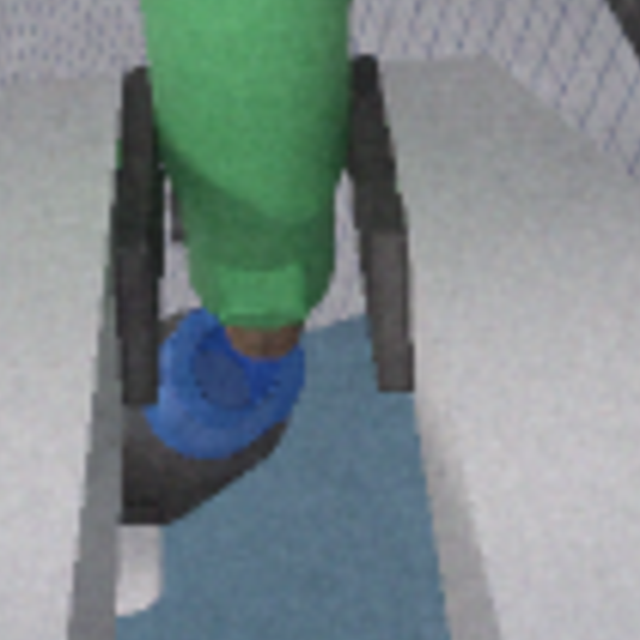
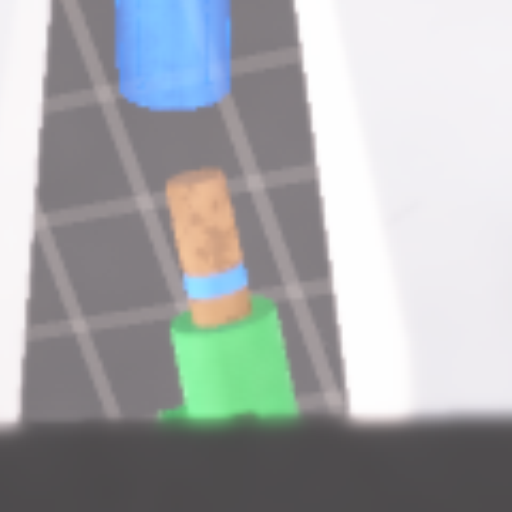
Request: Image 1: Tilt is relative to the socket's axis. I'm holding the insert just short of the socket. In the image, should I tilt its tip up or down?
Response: Up
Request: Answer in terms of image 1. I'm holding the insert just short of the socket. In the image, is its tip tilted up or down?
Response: Down
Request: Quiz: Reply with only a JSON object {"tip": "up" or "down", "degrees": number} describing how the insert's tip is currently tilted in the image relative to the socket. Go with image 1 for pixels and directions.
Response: {"tip": "down", "degrees": 10}
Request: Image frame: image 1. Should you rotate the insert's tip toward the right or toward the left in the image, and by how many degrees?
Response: Toward the left, 11°
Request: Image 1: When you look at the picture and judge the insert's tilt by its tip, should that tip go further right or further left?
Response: The tip should go further left.
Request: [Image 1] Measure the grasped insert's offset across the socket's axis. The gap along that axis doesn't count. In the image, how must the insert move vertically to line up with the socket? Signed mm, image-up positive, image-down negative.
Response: -1.4 mm
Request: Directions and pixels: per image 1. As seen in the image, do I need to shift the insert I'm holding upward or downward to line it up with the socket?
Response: downward
